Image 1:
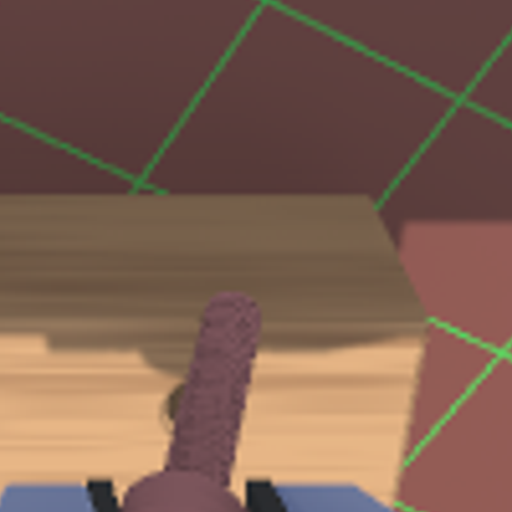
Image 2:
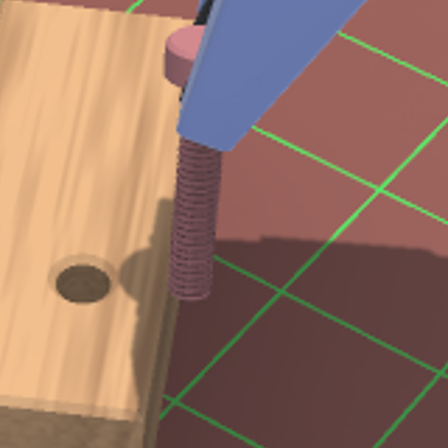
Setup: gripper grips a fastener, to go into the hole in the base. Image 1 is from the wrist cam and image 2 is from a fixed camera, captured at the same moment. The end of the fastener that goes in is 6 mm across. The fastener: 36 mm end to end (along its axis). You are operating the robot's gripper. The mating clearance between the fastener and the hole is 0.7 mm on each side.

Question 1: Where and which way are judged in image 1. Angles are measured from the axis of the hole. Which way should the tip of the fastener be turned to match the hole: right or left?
Left

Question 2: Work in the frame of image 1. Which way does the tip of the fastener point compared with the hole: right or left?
Right

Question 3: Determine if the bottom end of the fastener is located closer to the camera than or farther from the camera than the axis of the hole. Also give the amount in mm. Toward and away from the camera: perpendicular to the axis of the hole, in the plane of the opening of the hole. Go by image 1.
Closer, 13 mm

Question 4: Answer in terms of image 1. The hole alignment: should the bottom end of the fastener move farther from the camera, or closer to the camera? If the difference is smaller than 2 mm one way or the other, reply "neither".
Farther
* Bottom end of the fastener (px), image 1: [233, 313]
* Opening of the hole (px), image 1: [201, 411]
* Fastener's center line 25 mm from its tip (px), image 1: [196, 473]
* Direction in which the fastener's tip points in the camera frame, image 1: [0.29, -0.45, 0.84]
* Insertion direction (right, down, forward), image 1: [0.00, -0.47, 0.88]
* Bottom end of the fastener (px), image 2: [188, 290]
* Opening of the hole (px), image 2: [83, 278]
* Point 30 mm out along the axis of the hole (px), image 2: [89, 111]
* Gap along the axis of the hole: 2 mm
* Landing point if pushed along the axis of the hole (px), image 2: [188, 300]
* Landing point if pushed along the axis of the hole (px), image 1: [230, 303]

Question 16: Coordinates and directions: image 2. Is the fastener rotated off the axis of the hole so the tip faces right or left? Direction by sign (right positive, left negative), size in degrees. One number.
-1
